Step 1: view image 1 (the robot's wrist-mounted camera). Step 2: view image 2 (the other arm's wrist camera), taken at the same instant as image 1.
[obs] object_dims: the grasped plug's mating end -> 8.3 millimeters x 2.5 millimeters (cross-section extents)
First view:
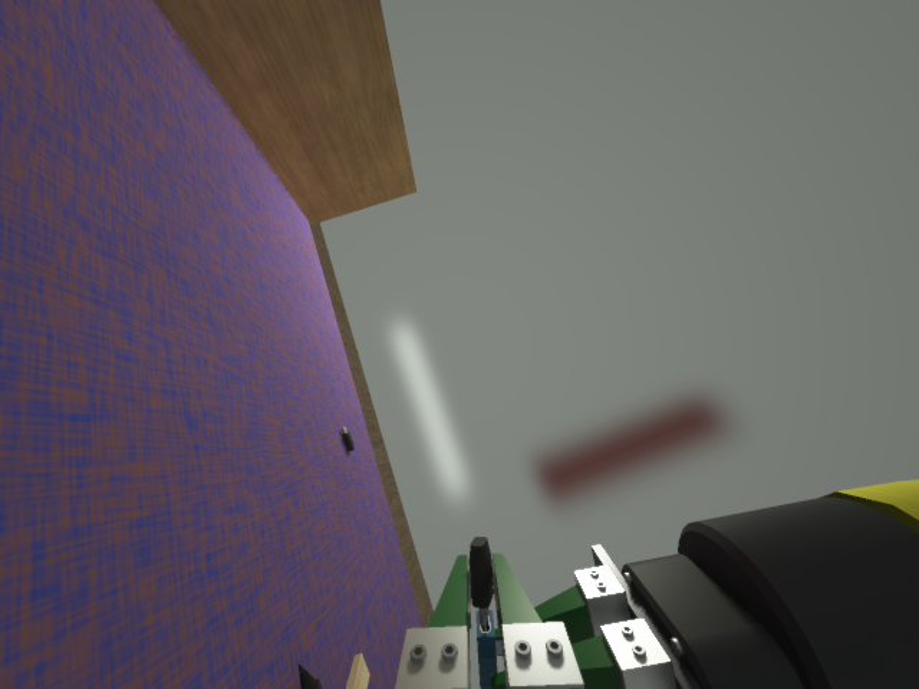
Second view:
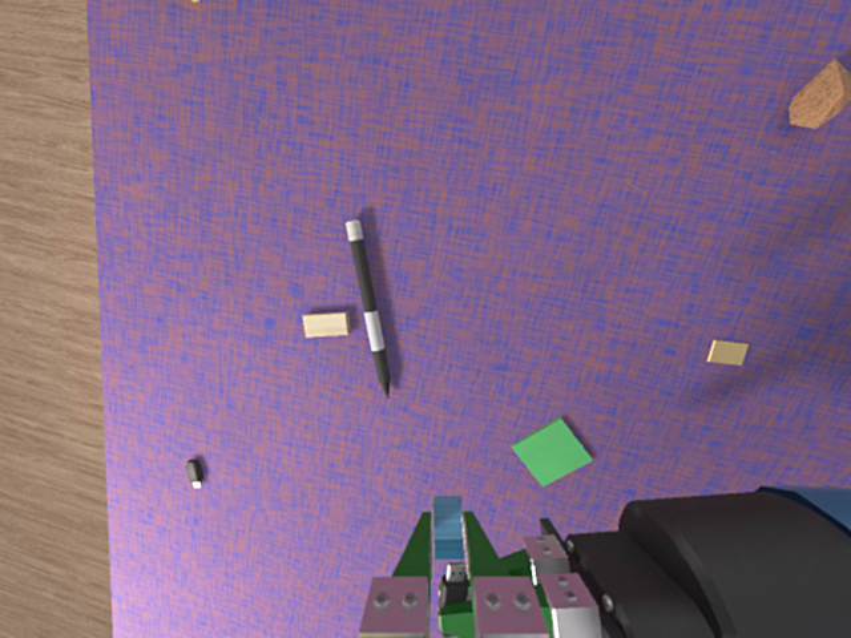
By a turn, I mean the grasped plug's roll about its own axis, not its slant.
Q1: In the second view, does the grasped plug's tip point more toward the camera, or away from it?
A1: toward
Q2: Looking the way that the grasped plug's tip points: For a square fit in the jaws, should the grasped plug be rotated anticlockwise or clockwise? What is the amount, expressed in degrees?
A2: 15.4° anticlockwise
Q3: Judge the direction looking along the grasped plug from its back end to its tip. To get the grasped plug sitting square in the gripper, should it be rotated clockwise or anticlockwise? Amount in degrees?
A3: 15.4° anticlockwise
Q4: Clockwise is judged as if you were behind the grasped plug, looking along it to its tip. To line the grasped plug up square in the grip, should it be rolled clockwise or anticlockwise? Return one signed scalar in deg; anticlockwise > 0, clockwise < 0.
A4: 15.4
